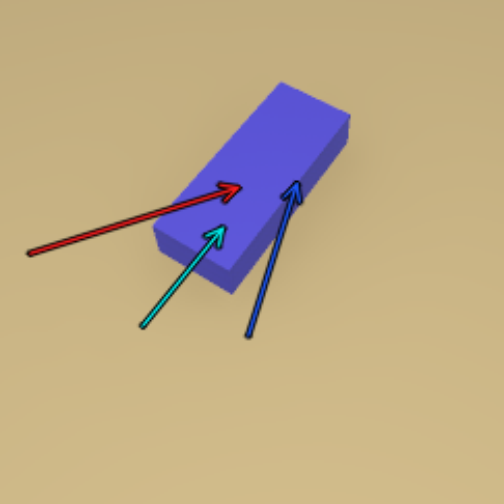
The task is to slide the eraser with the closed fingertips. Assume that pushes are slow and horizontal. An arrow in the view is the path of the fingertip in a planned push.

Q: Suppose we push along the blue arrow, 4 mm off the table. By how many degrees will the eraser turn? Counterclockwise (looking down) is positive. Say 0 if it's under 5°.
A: 0
